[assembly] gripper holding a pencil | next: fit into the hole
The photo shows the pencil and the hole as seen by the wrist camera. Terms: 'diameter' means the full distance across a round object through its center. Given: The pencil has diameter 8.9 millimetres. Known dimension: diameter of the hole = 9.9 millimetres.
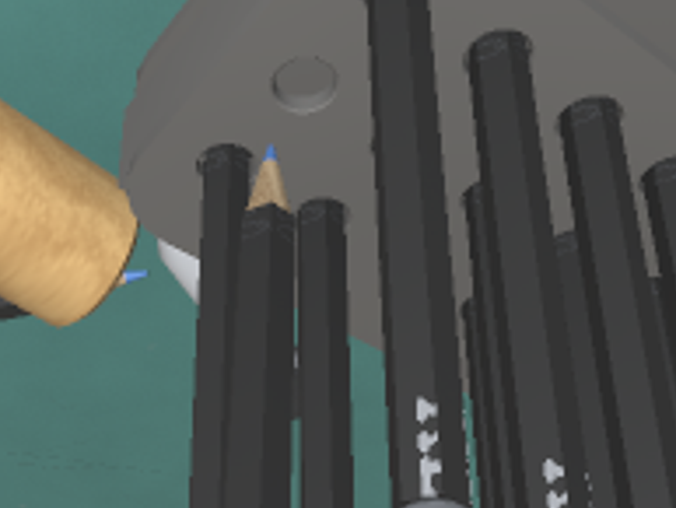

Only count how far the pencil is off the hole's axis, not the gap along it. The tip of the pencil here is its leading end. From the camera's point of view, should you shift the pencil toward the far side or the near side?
The near side
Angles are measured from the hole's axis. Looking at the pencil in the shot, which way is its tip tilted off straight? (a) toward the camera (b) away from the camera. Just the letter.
b
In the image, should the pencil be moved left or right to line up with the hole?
Right
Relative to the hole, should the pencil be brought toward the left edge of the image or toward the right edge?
It should be brought toward the right edge.
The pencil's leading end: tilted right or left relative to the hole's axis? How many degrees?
right, 1°
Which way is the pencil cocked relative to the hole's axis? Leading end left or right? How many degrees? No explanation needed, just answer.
right, 1°
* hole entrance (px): (304, 86)
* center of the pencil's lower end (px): (271, 147)
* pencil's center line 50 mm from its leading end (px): (262, 371)
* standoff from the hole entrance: 8.5 mm
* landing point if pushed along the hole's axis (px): (271, 109)
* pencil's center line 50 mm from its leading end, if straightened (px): (269, 410)
